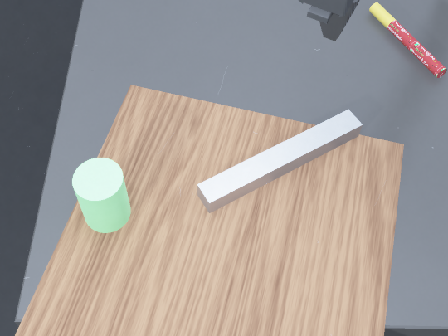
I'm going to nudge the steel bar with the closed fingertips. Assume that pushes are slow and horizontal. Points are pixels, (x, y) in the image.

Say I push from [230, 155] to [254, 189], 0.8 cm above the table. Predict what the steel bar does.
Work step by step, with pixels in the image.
In the image, it goes mostly down.
The center of mass is at [281, 159].
The push's line passes left of the center of mass.
Pushing down, left of the center of mass, turns it counterclockwise.
Answer: It slides, and turns counterclockwise by about 20° (seen from above).
